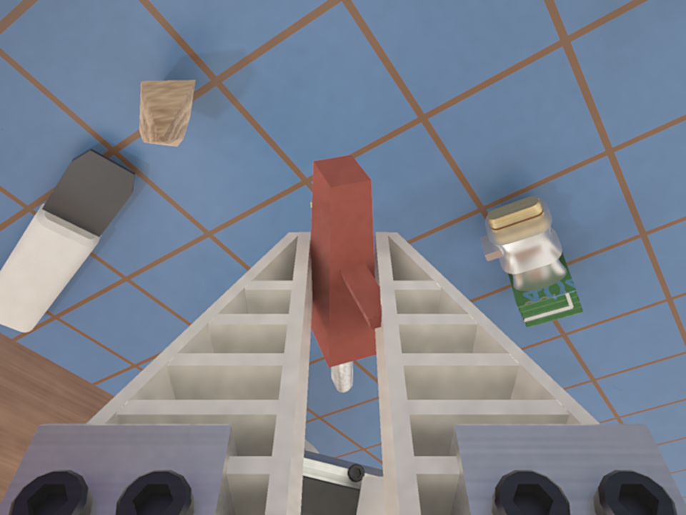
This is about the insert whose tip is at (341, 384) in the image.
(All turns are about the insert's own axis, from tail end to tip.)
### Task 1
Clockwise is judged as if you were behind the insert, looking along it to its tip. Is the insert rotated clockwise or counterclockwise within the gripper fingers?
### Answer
counterclockwise

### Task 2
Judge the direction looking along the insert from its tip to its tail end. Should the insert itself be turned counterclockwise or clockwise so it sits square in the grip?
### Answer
counterclockwise
